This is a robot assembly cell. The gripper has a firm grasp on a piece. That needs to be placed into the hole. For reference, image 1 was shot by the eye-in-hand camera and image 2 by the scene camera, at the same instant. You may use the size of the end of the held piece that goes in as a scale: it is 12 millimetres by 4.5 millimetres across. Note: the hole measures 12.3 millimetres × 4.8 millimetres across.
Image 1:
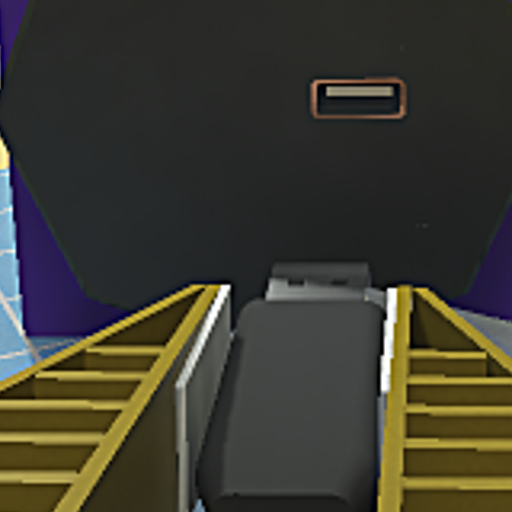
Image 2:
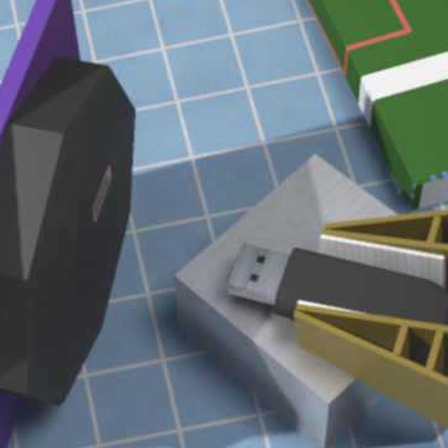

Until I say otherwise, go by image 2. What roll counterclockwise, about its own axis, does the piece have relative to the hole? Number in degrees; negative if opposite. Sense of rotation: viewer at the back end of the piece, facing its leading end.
0
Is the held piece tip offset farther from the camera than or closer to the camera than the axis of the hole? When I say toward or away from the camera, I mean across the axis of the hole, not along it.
farther
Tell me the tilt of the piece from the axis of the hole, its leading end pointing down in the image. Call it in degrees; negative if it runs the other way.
-2
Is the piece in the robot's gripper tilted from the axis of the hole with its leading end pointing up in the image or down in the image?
up
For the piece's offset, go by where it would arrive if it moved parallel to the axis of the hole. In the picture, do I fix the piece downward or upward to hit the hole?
Fix it upward in the picture.
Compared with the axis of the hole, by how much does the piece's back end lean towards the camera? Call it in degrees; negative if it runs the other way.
2
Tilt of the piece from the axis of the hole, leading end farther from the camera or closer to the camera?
farther
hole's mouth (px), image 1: [358, 98]
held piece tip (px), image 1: [321, 279]
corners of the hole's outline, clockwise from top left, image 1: [316, 83], [400, 83], [400, 114], [316, 114]
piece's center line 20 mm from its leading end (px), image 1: [308, 357]
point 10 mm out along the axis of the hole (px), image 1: [358, 121]
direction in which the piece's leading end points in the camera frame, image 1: [0.00, -0.31, 0.95]
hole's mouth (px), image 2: [101, 193]
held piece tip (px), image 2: [234, 267]
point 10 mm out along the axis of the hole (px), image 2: [142, 201]
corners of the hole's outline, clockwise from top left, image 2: [108, 166], [110, 178], [95, 220], [93, 208]
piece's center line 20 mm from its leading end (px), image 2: [317, 288]
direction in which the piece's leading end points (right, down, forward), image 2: [-0.93, -0.25, 0.29]
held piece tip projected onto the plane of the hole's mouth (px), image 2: [100, 240]
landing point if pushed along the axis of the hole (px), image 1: [326, 182]
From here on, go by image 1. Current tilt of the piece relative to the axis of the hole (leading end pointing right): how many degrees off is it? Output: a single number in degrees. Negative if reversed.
3
